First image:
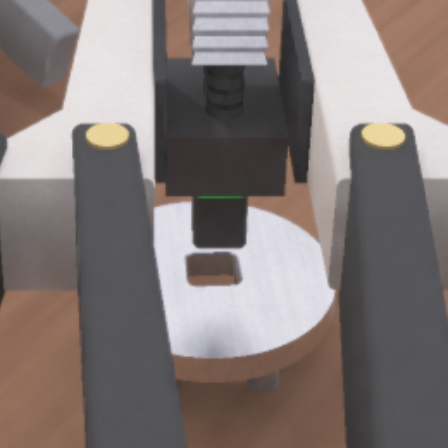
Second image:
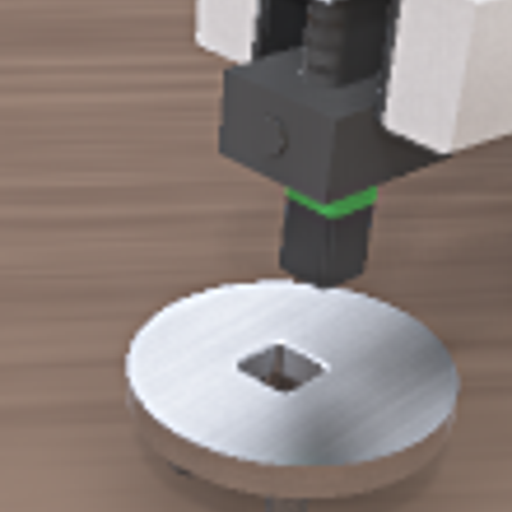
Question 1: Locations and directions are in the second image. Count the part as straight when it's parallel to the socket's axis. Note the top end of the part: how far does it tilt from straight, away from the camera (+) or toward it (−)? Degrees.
2°
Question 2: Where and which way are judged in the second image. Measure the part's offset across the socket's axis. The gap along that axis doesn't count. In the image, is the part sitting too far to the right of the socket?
Yes
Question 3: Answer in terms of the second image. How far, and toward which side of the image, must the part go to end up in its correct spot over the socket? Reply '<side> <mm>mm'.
left 4mm
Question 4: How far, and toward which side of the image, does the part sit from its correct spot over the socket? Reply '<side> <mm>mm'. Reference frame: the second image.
right 4mm
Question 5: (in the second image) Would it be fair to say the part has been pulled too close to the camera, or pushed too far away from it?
pushed
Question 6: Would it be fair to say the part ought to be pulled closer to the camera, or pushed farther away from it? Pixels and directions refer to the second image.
pulled
